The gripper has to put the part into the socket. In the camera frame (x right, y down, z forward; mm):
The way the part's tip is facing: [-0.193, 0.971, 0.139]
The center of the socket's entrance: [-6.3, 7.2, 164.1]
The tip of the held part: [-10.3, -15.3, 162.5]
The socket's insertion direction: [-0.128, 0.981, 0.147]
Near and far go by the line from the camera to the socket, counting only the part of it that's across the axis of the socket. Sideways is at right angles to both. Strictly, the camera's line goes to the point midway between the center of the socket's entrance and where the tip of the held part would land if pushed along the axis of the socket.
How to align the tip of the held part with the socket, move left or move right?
right
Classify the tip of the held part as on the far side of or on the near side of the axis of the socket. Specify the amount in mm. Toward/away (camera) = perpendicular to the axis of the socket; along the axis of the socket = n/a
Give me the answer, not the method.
far side, 2 mm
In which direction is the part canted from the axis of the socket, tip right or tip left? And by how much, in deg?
left, 4°
